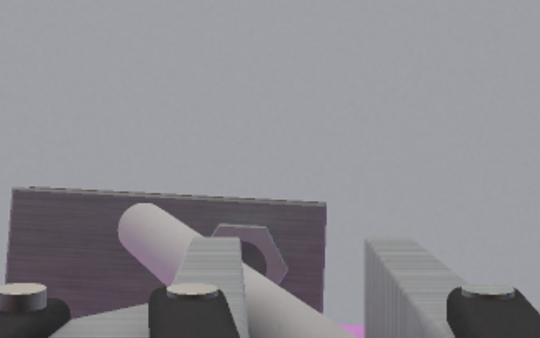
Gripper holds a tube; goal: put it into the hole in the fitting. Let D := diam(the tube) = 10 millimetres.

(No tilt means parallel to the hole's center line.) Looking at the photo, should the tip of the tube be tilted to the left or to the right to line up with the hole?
To the right.
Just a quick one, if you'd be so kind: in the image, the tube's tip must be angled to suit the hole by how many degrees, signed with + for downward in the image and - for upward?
+9°
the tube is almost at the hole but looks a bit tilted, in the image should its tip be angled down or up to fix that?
its tip should be angled down.
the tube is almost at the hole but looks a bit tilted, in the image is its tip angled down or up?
its tip is angled up.
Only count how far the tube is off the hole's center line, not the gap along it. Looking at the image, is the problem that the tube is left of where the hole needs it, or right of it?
It's left of it.
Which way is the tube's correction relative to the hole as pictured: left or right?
Right
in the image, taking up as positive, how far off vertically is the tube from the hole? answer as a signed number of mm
+10.5 mm
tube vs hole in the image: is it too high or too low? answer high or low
high
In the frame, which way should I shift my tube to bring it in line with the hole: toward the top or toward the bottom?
bottom
